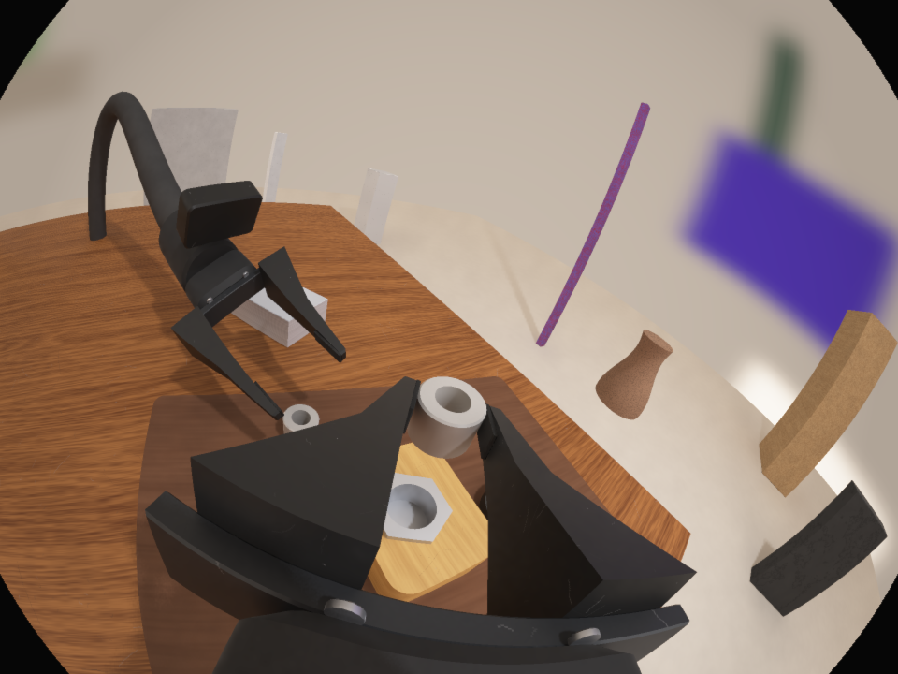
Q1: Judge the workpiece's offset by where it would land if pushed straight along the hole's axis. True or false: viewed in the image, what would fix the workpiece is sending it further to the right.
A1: True
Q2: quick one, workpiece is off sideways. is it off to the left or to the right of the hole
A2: to the left
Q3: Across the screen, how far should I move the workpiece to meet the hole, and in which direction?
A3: 3.7 mm to the right
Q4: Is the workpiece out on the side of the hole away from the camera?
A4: Yes
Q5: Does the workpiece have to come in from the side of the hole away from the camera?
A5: Yes
